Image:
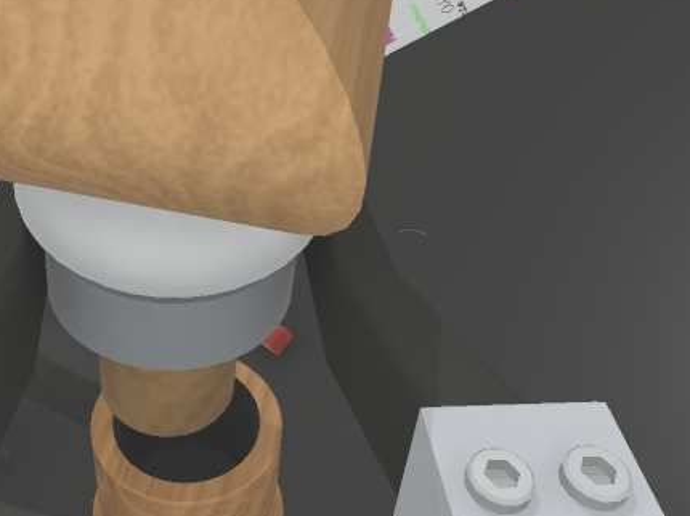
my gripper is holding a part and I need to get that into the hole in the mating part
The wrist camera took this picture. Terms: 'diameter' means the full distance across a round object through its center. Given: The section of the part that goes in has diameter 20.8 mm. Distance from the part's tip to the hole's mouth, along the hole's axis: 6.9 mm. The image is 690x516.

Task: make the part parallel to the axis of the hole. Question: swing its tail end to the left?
Yes
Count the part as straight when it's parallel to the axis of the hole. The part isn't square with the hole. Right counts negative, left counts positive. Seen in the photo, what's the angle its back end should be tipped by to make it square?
3°
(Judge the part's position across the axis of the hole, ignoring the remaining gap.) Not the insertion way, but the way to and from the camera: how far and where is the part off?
1.3 mm too far from the camera
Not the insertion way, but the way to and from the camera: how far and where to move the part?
1.3 mm closer to the camera
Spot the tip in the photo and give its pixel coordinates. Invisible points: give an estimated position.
[167, 384]
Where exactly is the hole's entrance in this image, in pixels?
[186, 418]
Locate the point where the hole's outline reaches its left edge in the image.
[112, 421]
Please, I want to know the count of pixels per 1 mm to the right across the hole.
6.2
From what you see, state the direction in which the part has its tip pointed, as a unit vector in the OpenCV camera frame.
[-0.04, 0.80, 0.60]
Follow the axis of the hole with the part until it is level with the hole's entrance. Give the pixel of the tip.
[168, 412]
